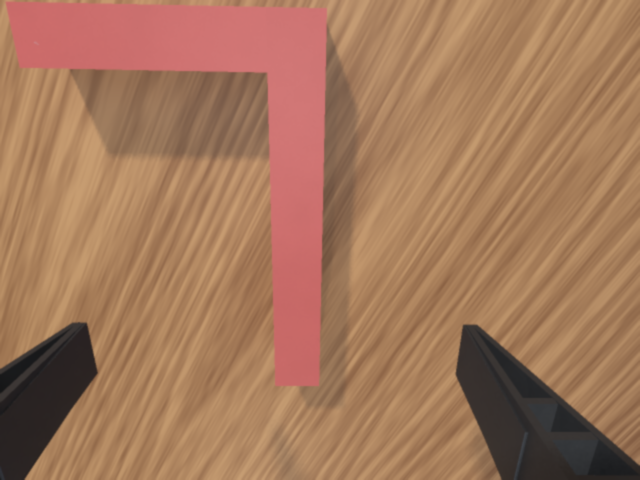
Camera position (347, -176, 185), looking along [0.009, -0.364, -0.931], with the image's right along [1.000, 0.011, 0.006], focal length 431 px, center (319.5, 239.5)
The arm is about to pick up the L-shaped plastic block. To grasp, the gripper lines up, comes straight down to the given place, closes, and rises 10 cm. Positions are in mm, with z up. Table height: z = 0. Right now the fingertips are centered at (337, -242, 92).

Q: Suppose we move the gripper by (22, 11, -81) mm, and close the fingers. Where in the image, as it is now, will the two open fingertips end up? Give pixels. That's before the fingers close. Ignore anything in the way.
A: (233, 212) and (455, 214)

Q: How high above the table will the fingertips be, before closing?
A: 10 mm

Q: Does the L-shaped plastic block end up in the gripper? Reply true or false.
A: true

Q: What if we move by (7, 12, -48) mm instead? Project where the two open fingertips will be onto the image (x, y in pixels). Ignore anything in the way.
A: (172, 238) and (440, 240)

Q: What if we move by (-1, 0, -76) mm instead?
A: (178, 240) and (401, 241)

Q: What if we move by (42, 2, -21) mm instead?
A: (266, 303) and (578, 304)
